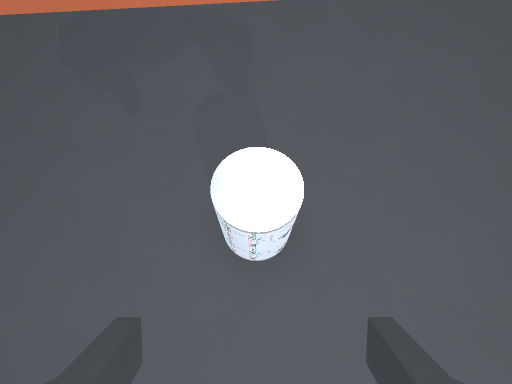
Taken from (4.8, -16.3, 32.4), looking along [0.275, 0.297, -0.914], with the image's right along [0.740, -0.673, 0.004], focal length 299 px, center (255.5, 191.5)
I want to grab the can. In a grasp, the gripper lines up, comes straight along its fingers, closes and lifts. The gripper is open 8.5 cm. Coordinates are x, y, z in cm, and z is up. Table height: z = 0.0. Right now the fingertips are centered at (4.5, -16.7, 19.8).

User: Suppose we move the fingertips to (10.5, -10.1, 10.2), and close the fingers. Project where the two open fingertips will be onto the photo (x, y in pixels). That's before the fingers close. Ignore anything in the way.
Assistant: (201, 208) and (309, 208)

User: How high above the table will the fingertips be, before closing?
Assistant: 10.2 cm

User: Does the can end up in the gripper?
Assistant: Yes

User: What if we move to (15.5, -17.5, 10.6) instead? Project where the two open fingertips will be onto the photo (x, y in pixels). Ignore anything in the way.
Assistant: (313, 232) and (426, 233)

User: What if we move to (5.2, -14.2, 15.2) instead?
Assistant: (156, 288) and (311, 288)

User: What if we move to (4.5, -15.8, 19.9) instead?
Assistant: (128, 322) and (349, 322)

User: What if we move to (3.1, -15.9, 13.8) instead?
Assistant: (150, 342) and (303, 342)

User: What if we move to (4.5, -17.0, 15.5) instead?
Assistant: (174, 341) and (342, 341)

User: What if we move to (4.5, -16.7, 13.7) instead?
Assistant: (179, 335) and (329, 335)
